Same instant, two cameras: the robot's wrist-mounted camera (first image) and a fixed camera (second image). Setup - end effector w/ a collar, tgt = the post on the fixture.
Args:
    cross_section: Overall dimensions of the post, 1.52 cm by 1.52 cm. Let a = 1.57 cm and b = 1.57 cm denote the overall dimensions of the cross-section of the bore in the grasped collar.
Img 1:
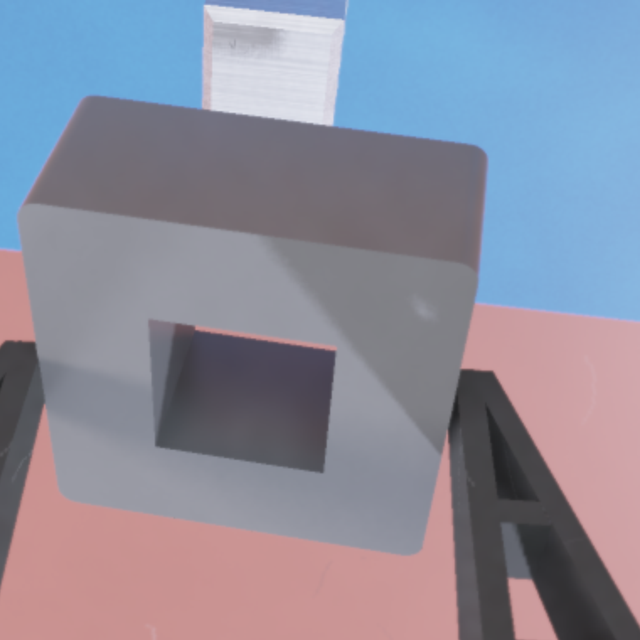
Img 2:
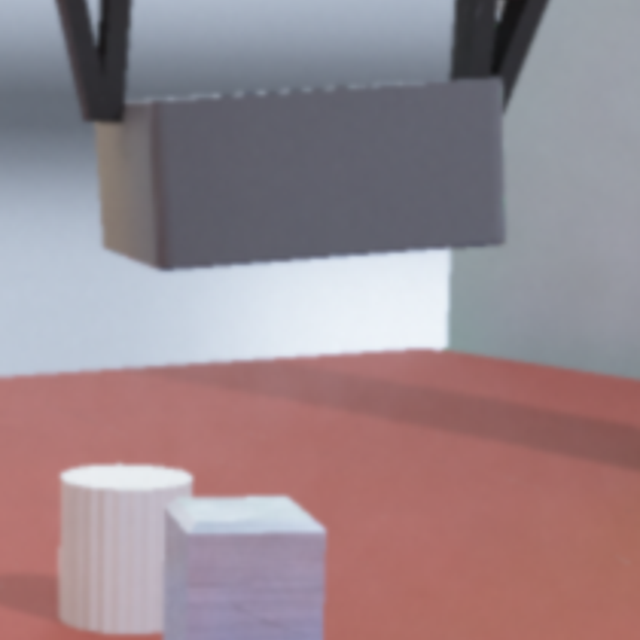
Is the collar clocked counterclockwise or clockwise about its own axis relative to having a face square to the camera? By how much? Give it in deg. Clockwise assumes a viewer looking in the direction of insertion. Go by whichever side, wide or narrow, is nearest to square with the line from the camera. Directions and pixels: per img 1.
10.0° counterclockwise
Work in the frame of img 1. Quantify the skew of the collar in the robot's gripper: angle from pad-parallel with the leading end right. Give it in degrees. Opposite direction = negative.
7.0
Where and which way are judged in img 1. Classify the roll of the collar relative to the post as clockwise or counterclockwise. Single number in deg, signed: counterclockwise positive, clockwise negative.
1.3
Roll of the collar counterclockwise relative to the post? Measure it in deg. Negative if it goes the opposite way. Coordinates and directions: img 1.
1.3
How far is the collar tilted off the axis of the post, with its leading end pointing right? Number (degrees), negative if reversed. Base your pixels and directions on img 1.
4.1
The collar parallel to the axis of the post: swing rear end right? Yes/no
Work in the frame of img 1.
yes
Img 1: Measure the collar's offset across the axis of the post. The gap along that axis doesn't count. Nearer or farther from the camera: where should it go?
nearer
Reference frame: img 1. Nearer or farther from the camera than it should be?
farther
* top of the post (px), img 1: [268, 81]
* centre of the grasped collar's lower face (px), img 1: [273, 281]
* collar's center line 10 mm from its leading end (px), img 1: [254, 350]
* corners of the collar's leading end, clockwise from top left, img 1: [76, 90], [492, 144], [433, 435], [105, 385]
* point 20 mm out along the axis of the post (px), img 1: [247, 184]
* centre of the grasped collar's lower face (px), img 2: [291, 246]
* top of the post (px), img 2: [243, 508]
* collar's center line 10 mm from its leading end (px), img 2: [287, 152]
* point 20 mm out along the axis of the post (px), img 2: [247, 330]
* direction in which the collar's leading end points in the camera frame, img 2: [0.06, 0.98, 0.18]
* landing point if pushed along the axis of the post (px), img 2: [284, 515]
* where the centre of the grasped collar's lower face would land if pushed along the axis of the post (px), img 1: [300, 116]
